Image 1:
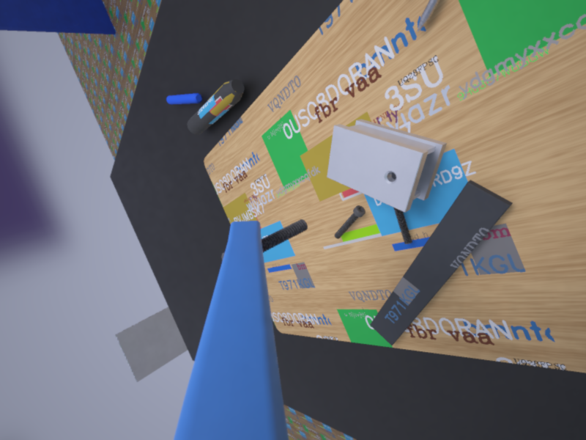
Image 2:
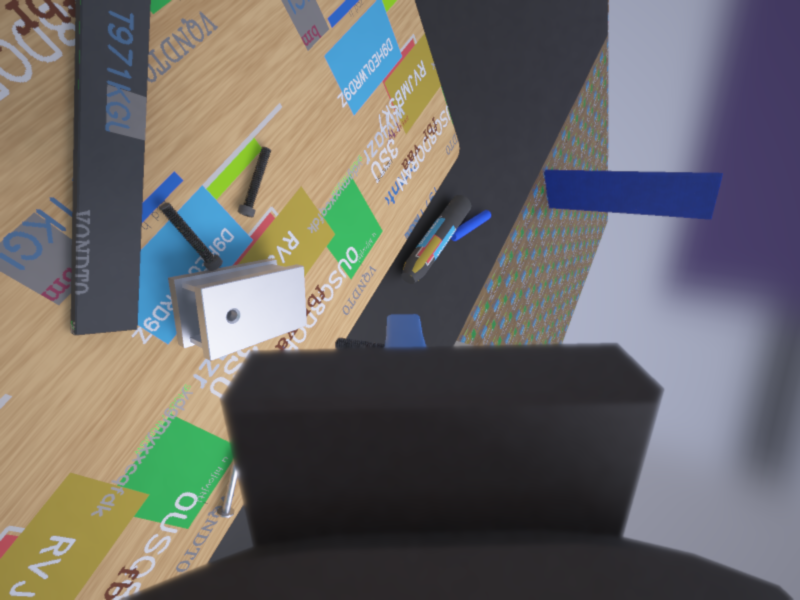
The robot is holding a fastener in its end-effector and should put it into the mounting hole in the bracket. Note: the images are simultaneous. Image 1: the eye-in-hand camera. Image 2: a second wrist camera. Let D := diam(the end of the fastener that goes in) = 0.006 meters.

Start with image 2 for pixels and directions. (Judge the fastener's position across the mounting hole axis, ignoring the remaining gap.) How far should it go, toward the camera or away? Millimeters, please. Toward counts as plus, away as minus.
-1.6 mm

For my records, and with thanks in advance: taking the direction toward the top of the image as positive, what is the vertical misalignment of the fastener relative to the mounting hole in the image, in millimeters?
+4.3 mm

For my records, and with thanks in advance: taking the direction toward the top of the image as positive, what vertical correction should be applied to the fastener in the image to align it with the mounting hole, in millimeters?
-4.3 mm

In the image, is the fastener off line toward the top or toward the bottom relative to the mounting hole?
Toward the top

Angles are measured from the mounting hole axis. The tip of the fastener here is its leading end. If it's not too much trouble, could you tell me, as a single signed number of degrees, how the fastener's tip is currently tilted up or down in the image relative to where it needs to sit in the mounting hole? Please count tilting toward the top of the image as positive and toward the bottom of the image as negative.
-8°

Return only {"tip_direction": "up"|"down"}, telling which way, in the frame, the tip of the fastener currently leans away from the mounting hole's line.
{"tip_direction": "down"}
